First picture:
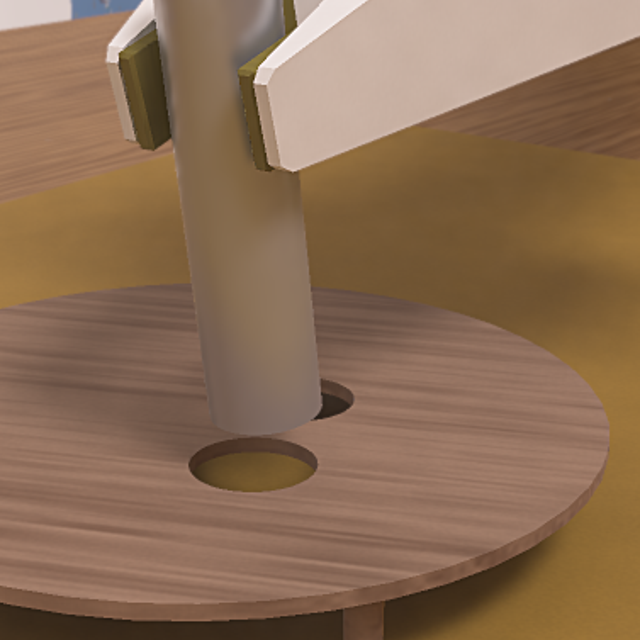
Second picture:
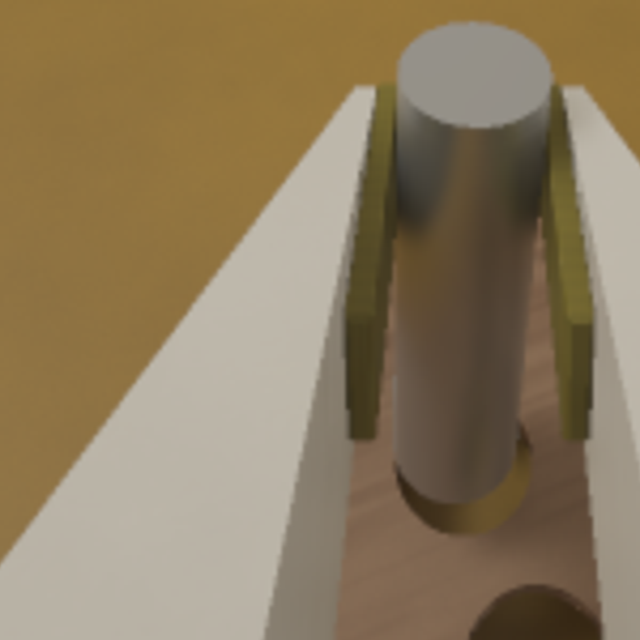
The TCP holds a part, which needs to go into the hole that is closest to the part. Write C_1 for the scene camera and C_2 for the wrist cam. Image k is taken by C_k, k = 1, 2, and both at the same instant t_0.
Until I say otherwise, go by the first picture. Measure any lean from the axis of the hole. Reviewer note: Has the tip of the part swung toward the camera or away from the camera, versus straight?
The tip has swung 3.9° away from the camera.

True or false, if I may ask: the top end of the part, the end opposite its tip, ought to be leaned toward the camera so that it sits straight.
False

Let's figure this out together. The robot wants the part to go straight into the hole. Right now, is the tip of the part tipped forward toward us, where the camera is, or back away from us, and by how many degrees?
Back away from us, 3.9 degrees.

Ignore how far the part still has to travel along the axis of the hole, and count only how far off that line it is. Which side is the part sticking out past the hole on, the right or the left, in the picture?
right

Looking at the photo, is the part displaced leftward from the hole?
No

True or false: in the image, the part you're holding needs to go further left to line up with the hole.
True

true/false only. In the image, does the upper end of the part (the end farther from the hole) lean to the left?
true
